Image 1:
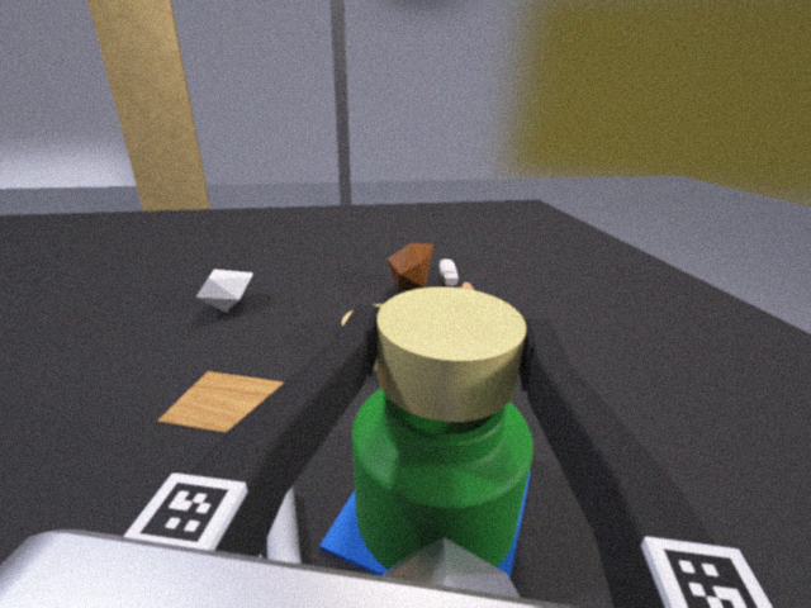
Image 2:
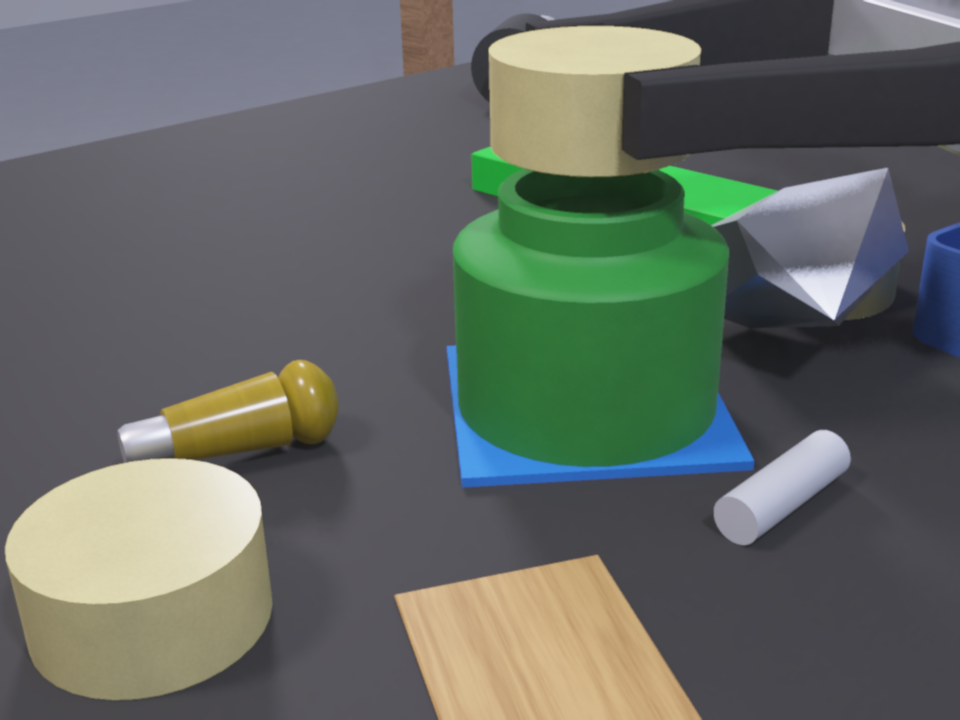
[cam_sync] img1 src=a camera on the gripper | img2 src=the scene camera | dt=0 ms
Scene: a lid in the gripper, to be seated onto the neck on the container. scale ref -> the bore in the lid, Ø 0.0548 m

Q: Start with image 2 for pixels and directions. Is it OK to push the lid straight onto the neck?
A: Yes. It's lined up and straight, so slide it straight on.
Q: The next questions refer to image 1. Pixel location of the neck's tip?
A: (444, 397)
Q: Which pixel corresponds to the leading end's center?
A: (446, 374)
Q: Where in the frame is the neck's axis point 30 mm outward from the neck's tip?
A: (448, 339)
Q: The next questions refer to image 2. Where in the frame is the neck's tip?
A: (590, 186)
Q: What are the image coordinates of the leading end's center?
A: (591, 144)
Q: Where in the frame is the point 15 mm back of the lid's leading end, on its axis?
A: (593, 92)
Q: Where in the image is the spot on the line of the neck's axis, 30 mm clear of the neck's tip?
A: (593, 84)
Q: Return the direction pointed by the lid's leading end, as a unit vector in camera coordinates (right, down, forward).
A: [0.02, 0.89, 0.45]
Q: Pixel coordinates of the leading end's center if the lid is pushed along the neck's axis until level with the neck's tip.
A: (590, 186)
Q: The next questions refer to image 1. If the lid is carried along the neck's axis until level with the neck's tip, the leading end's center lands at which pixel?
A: (444, 397)
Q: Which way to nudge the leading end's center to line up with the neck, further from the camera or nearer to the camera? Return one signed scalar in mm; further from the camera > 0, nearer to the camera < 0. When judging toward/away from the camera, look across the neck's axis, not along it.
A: 0.0
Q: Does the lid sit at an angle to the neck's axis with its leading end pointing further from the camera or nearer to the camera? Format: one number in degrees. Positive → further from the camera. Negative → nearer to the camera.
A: 0.0
